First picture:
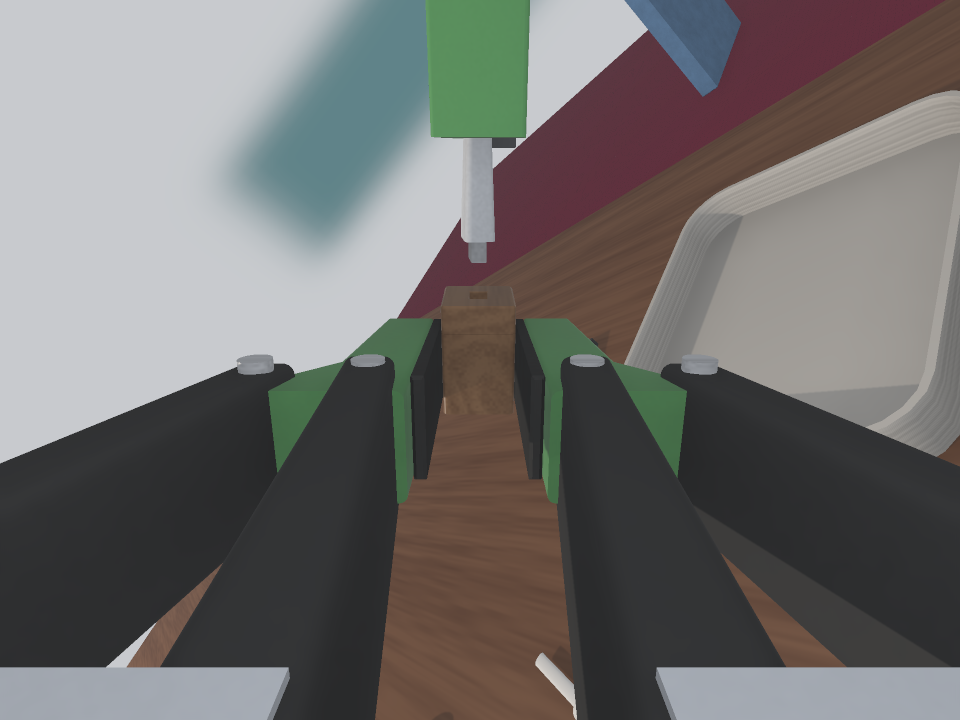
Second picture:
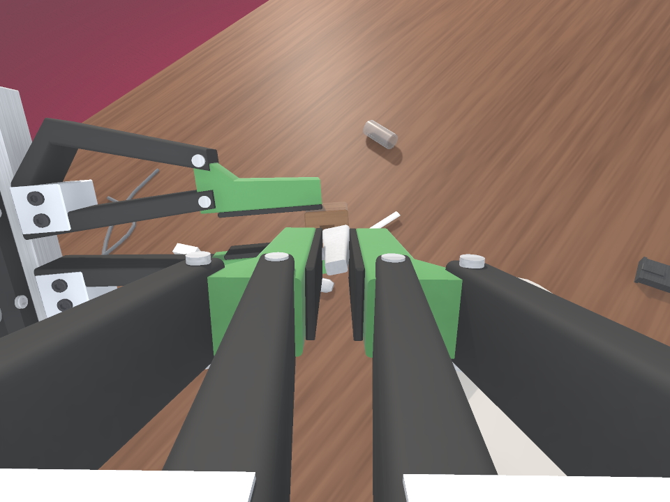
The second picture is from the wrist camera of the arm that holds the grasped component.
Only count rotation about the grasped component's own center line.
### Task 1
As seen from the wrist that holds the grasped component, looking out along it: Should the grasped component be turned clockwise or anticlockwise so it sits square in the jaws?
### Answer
Clockwise
